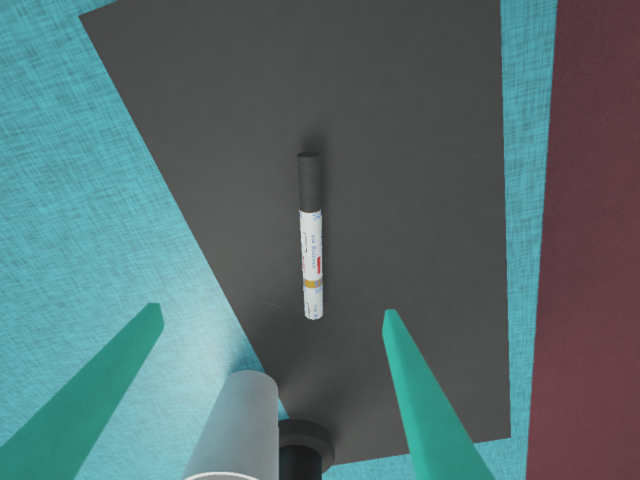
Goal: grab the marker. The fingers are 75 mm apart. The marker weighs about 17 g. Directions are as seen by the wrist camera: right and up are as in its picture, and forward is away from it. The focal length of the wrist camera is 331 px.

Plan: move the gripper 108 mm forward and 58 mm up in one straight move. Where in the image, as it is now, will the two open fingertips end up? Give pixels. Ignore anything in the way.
[240, 190] and [353, 194]

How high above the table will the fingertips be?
27 mm

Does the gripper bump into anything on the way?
No

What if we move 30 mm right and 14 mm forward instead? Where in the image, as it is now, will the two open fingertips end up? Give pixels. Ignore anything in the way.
[259, 306] and [455, 311]

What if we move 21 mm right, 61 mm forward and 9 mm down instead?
[259, 304] and [402, 308]
